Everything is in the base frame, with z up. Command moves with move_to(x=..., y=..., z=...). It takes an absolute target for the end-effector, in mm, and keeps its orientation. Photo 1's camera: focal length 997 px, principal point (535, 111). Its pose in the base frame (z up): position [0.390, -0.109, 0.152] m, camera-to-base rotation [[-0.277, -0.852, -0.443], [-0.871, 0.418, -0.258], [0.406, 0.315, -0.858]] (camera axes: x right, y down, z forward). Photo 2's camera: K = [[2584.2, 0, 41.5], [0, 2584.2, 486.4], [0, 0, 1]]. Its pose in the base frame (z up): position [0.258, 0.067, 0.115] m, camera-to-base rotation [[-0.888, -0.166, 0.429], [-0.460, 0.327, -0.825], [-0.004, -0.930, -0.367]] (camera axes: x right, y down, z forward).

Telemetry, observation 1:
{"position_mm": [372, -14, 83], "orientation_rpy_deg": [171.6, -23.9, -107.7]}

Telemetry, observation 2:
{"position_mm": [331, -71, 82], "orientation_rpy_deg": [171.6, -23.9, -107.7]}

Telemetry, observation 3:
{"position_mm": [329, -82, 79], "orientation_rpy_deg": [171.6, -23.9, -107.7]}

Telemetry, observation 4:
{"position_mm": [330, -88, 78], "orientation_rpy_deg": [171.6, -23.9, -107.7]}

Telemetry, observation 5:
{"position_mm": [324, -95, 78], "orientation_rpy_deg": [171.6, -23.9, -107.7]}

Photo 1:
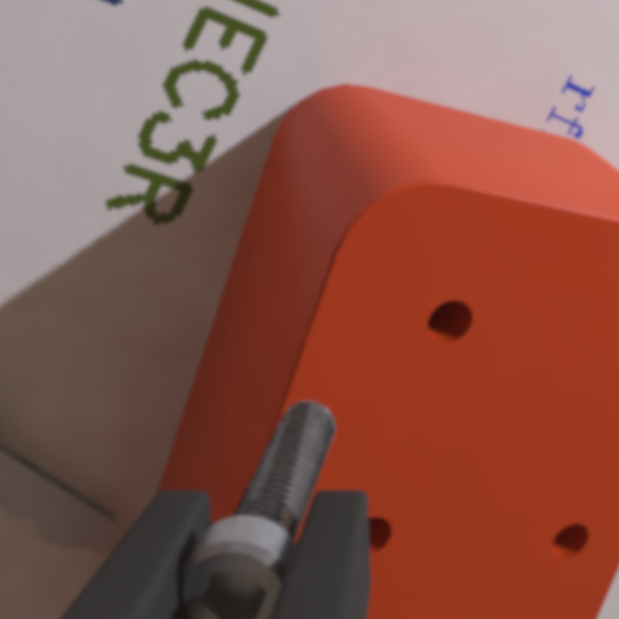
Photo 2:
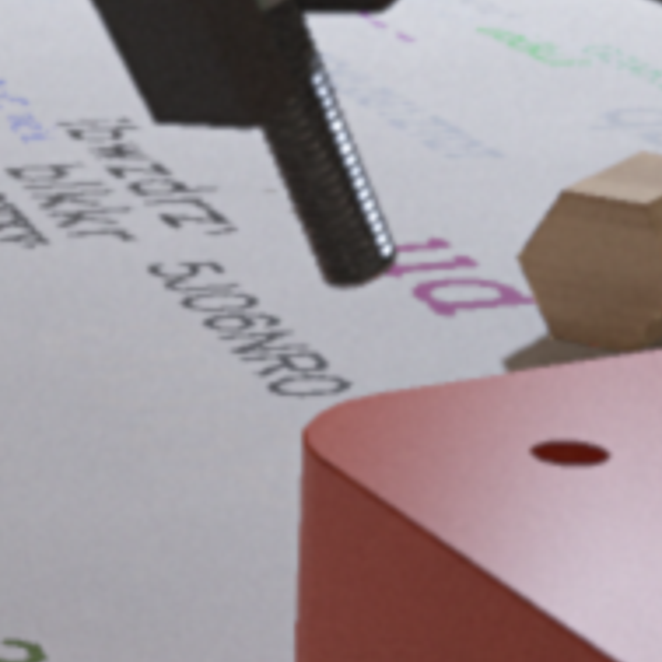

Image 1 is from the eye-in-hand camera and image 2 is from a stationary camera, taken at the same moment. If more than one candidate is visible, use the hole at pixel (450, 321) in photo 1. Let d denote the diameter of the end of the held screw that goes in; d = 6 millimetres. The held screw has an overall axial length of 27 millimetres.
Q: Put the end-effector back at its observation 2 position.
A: move_to(x=331, y=-71, z=82)

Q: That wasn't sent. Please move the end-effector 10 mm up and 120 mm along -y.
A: move_to(x=324, y=-215, z=88)
